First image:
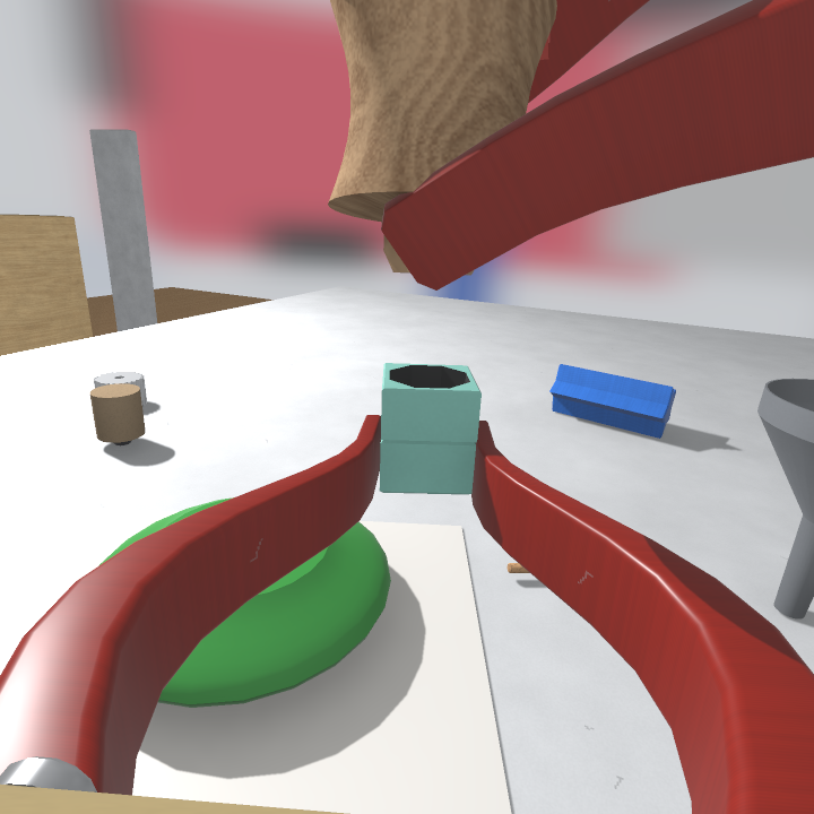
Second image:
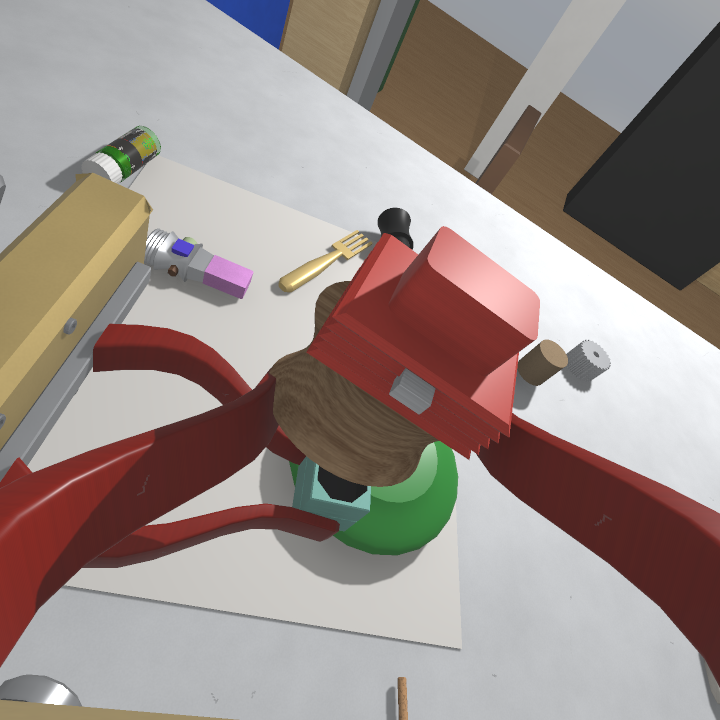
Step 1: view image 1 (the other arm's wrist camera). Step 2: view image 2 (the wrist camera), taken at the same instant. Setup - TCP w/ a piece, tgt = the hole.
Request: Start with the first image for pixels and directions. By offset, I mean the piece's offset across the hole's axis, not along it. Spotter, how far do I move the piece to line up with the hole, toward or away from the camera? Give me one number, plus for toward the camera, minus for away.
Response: -13 mm
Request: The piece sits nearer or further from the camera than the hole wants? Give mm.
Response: Nearer, 13 mm.
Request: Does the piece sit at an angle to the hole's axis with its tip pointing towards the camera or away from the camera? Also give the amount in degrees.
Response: towards, 6 deg
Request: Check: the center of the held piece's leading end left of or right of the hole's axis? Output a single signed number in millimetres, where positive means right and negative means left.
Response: 0
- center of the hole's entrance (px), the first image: [428, 375]
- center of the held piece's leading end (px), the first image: [432, 273]
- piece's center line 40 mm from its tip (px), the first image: [444, 17]
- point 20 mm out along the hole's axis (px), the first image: [434, 282]
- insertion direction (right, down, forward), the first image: [-0.04, 0.94, 0.34]
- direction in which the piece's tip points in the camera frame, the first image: [-0.04, 0.97, 0.25]
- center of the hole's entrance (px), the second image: [343, 474]
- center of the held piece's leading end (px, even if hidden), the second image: [331, 431]
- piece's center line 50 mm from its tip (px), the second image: [436, 330]
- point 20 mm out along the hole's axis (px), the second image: [367, 449]
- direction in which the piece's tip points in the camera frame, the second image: [-0.47, 0.52, 0.71]
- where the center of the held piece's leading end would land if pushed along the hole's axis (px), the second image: [307, 462]
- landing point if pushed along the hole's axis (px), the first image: [426, 394]
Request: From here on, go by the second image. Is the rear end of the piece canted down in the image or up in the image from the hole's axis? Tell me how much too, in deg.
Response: 0 deg
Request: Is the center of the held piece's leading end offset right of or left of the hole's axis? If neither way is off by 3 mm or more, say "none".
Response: left
